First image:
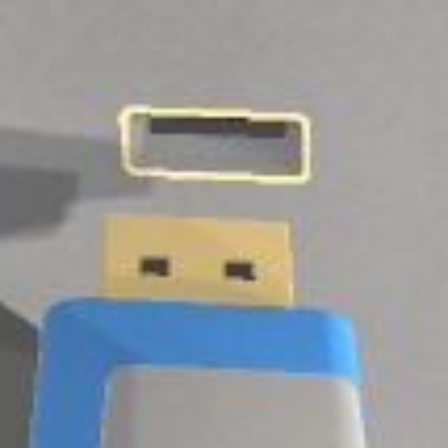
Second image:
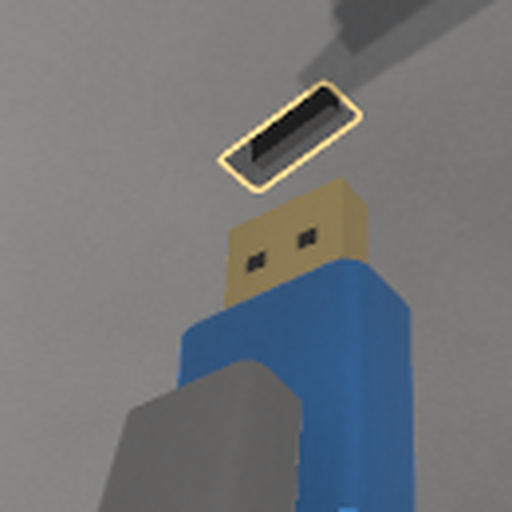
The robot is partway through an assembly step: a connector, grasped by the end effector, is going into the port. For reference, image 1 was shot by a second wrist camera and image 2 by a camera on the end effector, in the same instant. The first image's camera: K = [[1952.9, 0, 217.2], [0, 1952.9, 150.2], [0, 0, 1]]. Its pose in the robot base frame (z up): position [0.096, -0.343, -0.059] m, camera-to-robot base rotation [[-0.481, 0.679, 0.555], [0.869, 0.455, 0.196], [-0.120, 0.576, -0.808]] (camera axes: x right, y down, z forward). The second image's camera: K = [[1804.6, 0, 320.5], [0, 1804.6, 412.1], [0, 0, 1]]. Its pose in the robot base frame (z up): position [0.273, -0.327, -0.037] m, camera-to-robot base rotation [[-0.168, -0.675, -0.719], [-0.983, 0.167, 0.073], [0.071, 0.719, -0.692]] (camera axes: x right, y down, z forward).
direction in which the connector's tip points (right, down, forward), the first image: [-0.01, -0.55, 0.83]
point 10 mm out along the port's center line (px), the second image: (296, 207)
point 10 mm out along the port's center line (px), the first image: (197, 231)
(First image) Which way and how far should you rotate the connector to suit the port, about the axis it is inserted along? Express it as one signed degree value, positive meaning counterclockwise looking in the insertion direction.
+6°
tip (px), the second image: (298, 217)
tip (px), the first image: (194, 243)
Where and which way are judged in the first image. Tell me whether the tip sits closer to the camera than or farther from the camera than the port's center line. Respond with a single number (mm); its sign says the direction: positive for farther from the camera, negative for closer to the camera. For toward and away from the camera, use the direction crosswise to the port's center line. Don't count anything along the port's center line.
0.0
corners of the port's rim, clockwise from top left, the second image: (222, 159), (324, 83), (358, 115), (257, 189)
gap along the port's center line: 11.3 mm
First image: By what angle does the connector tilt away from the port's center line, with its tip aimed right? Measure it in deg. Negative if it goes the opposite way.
-7
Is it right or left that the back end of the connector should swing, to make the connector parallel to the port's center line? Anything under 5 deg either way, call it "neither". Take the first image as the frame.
left
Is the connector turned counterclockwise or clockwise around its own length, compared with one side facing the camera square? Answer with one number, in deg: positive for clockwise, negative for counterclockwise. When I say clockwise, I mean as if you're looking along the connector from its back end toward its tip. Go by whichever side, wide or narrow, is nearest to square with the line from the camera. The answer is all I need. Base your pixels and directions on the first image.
4
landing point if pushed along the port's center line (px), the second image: (290, 137)
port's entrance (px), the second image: (290, 137)
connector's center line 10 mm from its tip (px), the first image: (194, 339)
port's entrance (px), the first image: (215, 144)
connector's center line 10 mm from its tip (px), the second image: (295, 303)
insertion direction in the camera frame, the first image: [0.12, -0.58, 0.81]
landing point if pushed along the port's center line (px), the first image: (215, 144)
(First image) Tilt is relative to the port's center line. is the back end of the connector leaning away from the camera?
no
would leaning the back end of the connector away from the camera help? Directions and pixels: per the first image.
yes
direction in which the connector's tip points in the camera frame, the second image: [0.01, -0.79, 0.61]
